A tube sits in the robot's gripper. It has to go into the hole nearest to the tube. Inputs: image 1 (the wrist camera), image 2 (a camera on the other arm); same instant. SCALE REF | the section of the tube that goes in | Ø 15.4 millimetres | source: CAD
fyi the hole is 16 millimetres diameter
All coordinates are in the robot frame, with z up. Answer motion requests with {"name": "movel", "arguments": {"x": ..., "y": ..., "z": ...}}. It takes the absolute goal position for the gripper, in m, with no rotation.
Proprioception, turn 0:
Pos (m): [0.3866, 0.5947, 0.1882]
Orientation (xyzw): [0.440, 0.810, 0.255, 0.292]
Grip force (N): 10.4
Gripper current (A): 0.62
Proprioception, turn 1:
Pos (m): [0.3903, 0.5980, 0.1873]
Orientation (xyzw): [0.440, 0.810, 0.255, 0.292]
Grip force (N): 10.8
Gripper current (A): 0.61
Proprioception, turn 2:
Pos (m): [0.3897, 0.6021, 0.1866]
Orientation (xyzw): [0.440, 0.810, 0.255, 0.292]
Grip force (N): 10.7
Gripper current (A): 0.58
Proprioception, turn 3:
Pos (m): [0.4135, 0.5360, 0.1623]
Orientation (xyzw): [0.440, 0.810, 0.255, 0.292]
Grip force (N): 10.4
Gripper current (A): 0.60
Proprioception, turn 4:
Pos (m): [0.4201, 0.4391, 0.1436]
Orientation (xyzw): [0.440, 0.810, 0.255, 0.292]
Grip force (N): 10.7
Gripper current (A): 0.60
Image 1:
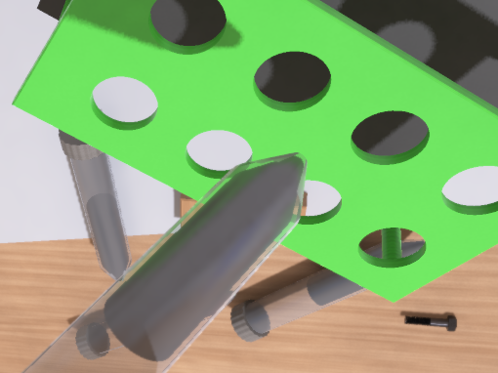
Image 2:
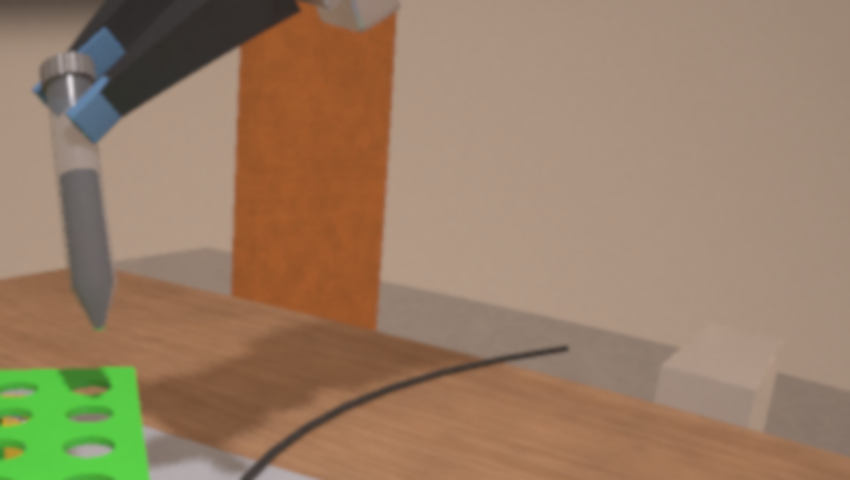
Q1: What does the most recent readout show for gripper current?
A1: 0.60 A

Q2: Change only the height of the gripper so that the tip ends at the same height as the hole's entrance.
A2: {"name": "movel", "arguments": {"x": 0.4201, "y": 0.4391, "z": 0.1156}}

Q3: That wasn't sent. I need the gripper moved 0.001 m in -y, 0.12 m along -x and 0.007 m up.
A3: {"name": "movel", "arguments": {"x": 0.3001, "y": 0.4381, "z": 0.1506}}

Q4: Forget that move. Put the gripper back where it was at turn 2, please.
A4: {"name": "movel", "arguments": {"x": 0.3897, "y": 0.6021, "z": 0.1866}}
